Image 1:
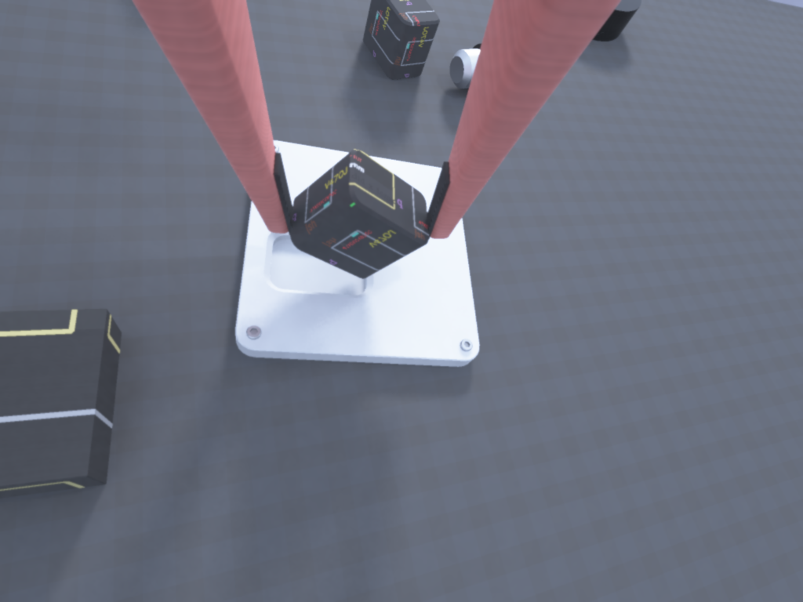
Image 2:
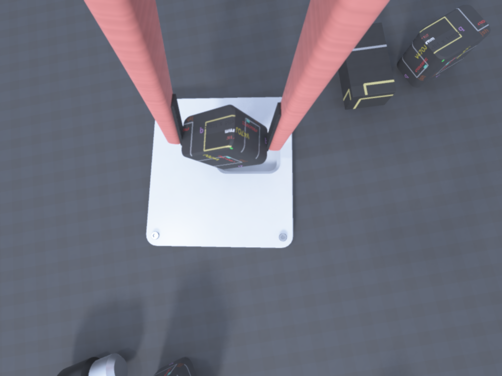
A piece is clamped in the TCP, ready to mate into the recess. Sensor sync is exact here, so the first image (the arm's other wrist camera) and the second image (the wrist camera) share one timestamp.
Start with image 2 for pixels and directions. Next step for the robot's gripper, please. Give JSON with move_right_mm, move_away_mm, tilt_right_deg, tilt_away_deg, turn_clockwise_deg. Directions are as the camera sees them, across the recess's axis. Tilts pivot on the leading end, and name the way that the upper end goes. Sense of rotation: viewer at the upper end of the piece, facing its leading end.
{"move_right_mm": 2.3, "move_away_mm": 1.2, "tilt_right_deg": 29, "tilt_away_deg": -9, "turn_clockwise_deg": -1}

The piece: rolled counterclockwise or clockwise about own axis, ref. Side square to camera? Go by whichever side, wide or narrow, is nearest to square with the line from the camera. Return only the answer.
counterclockwise
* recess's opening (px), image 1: (320, 261)
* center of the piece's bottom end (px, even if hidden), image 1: (331, 239)
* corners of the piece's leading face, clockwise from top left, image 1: (294, 196), (365, 234), (364, 279), (290, 245)
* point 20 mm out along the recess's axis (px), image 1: (328, 228)
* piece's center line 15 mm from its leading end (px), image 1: (361, 219)
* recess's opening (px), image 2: (248, 151)
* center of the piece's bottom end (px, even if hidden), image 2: (242, 148)
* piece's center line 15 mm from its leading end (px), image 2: (225, 140)
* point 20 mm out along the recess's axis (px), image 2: (245, 140)
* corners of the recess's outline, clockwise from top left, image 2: (220, 133), (276, 133), (276, 170), (218, 170)
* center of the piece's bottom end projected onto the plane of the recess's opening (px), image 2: (244, 154)
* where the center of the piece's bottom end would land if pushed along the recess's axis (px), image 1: (326, 258)
